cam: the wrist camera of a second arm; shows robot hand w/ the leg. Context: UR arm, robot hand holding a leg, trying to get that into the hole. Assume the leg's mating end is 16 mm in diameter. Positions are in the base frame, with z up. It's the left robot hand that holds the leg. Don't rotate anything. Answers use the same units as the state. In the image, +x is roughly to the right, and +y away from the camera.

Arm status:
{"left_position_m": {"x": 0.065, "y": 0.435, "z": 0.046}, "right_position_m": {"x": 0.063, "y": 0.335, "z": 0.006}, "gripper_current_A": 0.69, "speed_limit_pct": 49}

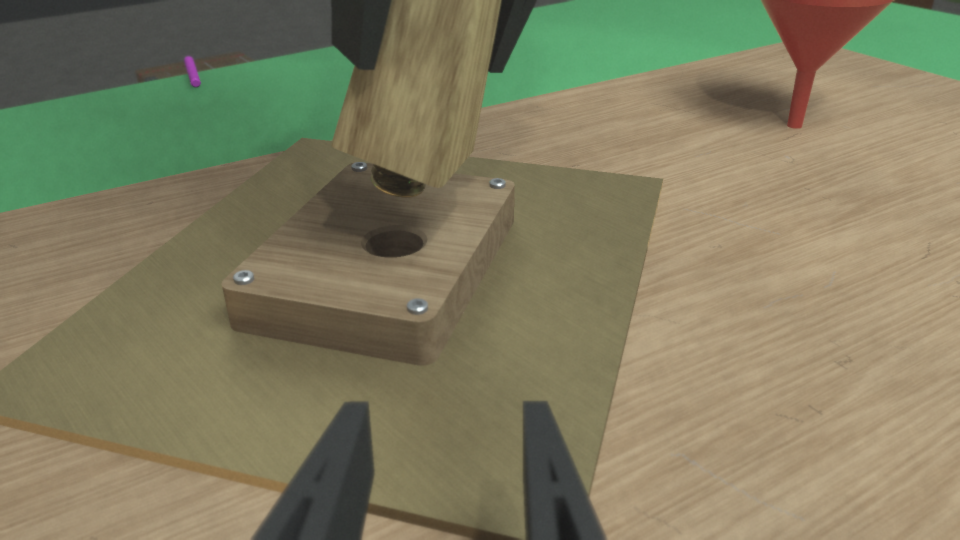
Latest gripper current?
0.69 A

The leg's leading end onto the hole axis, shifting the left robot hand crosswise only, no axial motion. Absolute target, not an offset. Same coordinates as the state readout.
{"x": 0.063, "y": 0.436, "z": 0.046}
